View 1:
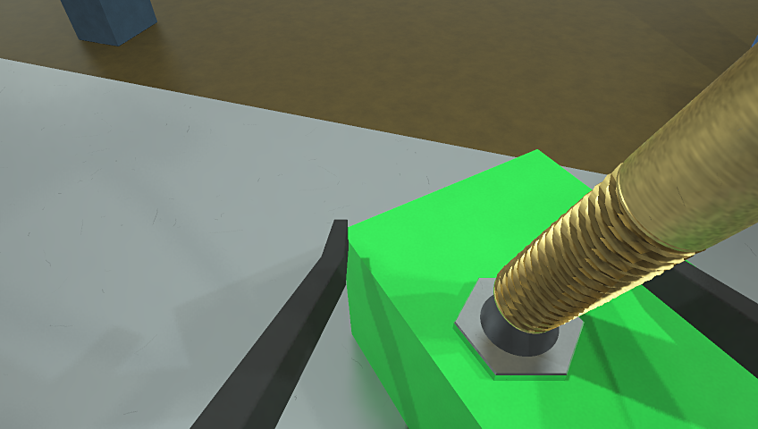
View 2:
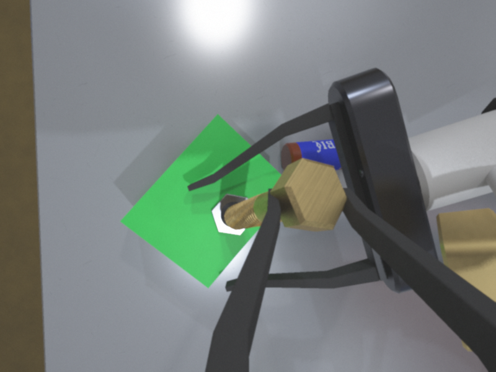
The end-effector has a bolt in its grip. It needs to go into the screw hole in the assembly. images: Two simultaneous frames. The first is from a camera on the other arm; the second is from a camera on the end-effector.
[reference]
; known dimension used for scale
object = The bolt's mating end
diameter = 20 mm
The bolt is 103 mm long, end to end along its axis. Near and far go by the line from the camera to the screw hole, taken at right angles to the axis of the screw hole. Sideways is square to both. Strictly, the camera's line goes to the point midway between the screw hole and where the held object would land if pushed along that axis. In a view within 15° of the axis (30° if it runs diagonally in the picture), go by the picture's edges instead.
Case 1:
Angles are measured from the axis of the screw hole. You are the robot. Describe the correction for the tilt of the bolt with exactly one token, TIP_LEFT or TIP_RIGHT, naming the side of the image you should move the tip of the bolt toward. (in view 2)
TIP_RIGHT
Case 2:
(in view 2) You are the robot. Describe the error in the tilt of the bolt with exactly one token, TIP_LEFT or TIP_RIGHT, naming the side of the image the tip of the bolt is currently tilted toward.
TIP_LEFT
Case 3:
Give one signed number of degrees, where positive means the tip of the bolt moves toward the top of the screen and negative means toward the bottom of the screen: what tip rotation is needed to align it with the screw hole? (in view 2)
16.9
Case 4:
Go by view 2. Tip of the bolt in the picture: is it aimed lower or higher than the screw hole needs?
lower
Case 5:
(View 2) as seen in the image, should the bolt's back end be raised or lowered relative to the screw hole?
it should be lowered.
